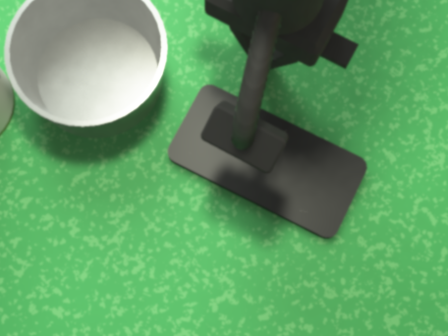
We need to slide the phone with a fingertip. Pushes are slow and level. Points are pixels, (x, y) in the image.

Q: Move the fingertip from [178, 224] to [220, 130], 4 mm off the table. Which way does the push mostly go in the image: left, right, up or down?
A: up

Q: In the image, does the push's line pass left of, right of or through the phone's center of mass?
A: Left of it

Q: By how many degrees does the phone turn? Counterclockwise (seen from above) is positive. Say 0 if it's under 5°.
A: -30
